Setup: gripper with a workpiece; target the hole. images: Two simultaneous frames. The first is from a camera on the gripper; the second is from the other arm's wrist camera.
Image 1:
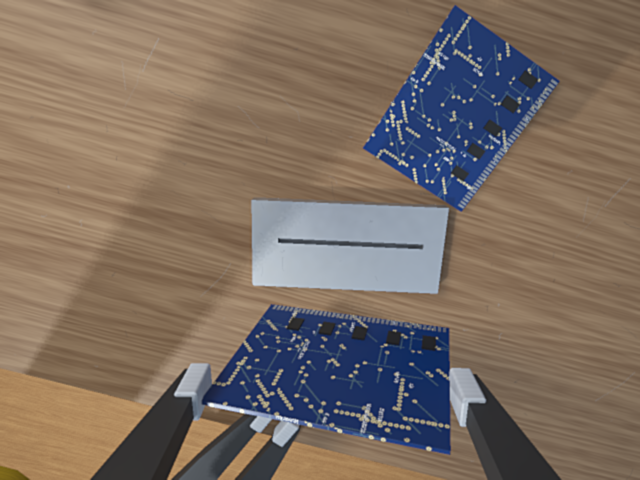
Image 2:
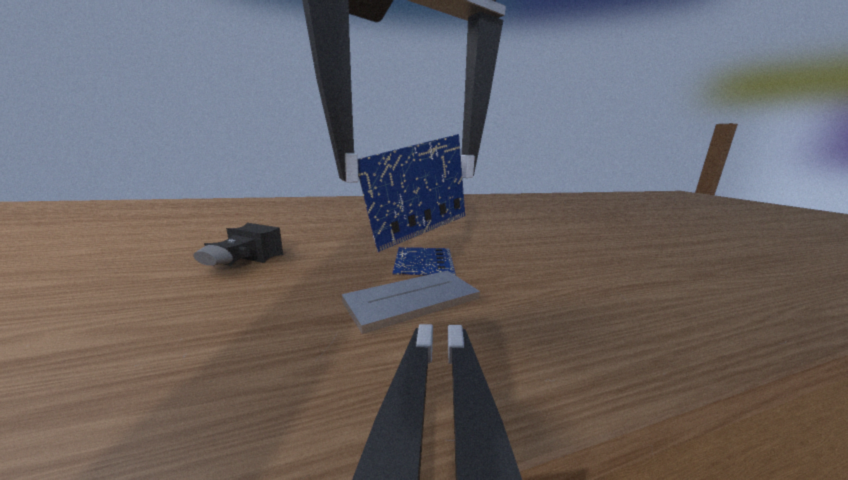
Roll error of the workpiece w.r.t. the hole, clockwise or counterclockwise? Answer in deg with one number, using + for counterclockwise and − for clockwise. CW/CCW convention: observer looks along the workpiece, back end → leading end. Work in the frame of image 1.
2
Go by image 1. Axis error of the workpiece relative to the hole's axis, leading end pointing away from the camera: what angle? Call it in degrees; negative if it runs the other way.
-2
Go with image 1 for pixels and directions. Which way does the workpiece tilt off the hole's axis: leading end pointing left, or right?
right
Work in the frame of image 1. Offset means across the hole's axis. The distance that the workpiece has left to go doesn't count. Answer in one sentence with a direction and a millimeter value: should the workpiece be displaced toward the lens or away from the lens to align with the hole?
It should be displaced 15.3 mm toward the lens.
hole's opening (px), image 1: (350, 243)
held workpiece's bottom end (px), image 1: (355, 316)
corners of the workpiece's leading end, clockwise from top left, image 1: (274, 304), (444, 326), (444, 330), (275, 307)
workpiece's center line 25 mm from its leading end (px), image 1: (343, 349)
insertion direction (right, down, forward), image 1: [0.03, -0.31, 0.95]
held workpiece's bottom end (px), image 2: (424, 232)
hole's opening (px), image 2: (413, 291)
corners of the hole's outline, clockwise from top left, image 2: (367, 301), (449, 281), (451, 282), (369, 303)
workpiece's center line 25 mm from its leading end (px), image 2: (420, 202)
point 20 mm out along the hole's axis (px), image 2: (413, 270)
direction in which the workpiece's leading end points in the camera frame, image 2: [0.12, 0.87, 0.47]
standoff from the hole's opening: 57.4 mm
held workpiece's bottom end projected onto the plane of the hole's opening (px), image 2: (422, 298)
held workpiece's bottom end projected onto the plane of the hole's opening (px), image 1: (351, 269)
